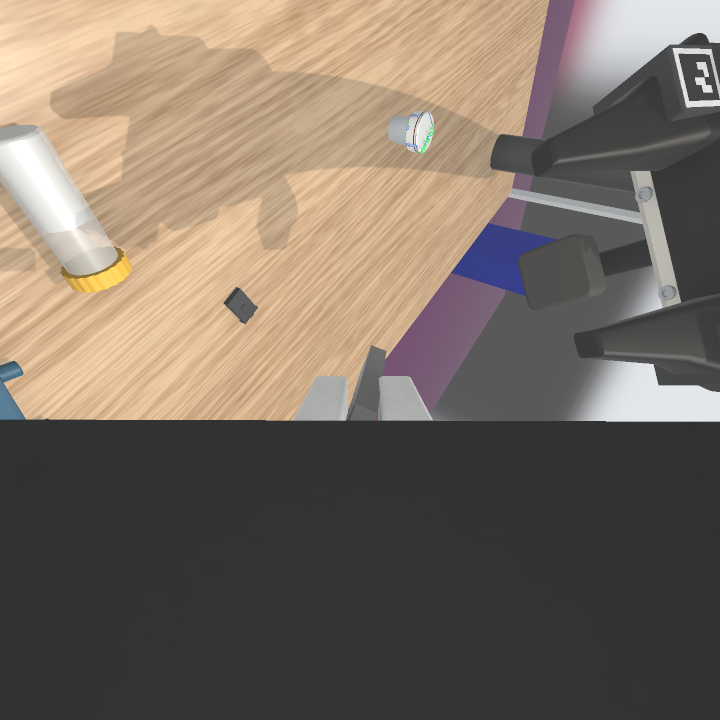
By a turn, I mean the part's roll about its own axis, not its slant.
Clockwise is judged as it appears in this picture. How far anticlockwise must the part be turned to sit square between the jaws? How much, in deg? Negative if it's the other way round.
21
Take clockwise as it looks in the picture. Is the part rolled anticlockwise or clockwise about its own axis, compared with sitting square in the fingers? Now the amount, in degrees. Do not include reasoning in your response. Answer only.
Clockwise, 21°
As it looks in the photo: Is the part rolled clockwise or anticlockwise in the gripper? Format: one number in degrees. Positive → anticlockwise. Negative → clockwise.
-21
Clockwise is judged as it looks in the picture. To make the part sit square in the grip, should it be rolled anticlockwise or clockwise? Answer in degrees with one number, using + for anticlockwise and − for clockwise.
21
